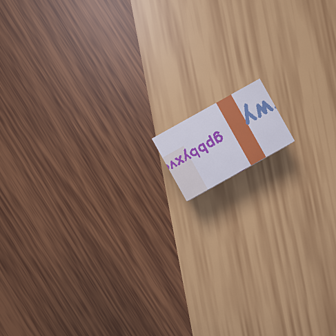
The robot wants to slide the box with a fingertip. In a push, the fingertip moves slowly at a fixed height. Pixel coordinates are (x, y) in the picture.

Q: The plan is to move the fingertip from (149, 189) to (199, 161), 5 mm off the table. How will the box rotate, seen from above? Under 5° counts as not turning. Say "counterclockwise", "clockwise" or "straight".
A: straight
